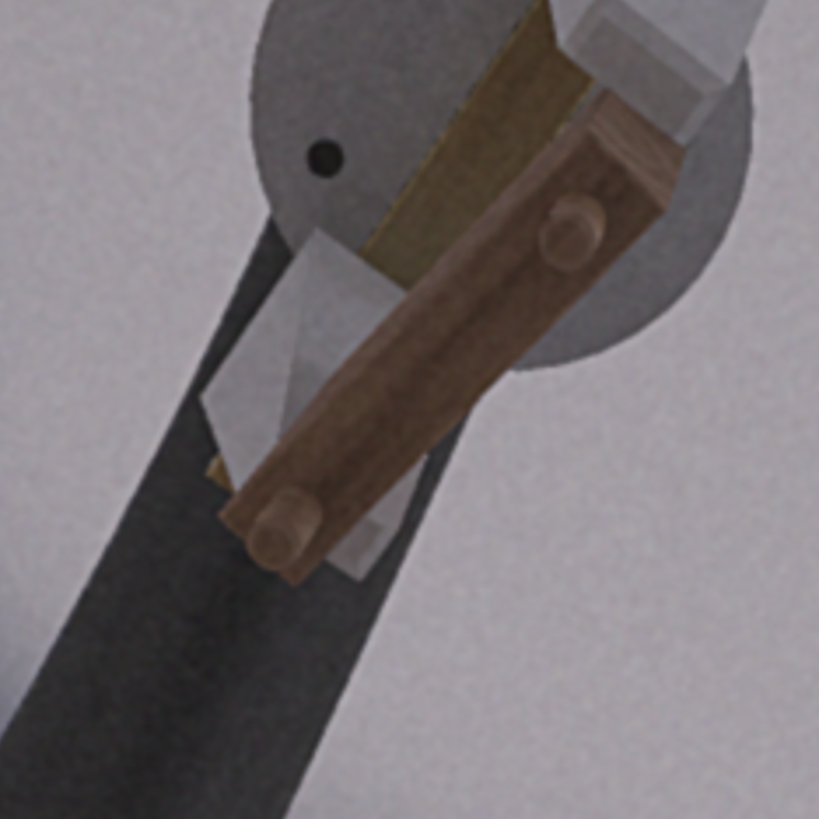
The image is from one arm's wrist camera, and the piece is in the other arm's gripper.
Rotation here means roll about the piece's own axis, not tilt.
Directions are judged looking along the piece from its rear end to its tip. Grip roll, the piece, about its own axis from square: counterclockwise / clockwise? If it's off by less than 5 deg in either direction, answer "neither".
counterclockwise
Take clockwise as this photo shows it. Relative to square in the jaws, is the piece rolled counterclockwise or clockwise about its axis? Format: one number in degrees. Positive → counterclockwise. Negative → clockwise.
-7.6
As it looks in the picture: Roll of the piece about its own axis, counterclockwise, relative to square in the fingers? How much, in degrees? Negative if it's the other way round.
-7.6
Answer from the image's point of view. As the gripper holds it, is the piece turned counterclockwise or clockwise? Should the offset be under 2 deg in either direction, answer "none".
clockwise
